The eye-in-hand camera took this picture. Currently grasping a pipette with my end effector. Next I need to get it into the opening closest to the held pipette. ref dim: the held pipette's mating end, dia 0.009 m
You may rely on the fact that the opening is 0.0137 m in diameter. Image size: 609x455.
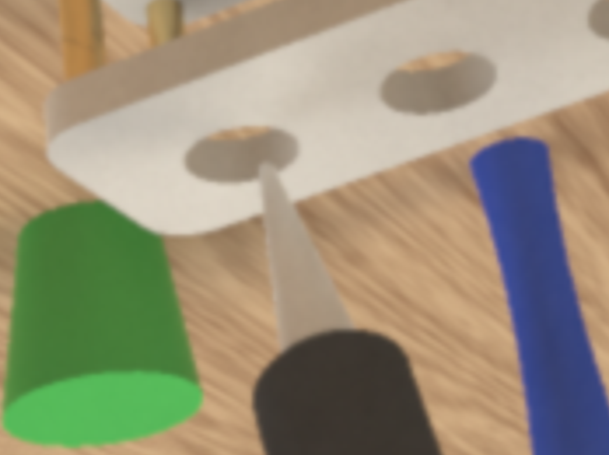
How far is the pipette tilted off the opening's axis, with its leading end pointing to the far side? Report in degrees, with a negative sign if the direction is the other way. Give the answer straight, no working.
19
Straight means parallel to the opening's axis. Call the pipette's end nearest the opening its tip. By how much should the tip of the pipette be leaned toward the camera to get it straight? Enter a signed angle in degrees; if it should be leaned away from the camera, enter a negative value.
19°
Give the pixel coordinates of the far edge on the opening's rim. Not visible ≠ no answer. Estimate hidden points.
[246, 182]
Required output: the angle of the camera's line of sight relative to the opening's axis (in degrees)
62
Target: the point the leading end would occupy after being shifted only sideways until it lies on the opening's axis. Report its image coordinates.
[248, 201]
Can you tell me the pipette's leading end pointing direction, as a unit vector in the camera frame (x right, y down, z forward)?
[-0.27, -0.60, 0.76]
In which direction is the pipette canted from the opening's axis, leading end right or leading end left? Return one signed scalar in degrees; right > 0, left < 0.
-6
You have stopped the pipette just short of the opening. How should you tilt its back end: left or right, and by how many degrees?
Left, 6°
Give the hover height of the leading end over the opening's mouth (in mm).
6
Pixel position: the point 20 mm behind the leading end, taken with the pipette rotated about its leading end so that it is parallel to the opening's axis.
[290, 335]
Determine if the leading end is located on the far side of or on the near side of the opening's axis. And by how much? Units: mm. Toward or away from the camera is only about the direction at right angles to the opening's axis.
7 mm to the near side
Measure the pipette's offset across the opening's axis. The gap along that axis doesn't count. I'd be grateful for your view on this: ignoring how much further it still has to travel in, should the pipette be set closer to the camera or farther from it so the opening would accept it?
farther
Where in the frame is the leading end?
[266, 168]
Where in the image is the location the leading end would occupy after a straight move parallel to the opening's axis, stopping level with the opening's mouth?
[259, 122]
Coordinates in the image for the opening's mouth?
[242, 155]
